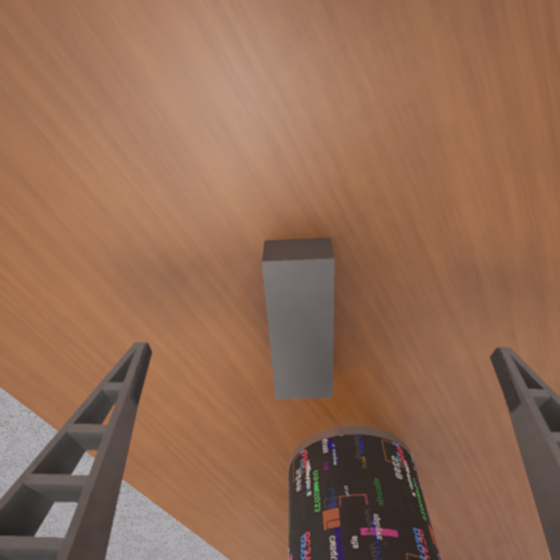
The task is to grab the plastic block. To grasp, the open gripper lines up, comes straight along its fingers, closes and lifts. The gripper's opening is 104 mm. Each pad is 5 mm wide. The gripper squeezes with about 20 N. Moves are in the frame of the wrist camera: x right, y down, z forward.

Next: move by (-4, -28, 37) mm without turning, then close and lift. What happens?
It's held firmly, and lifts cleanly.
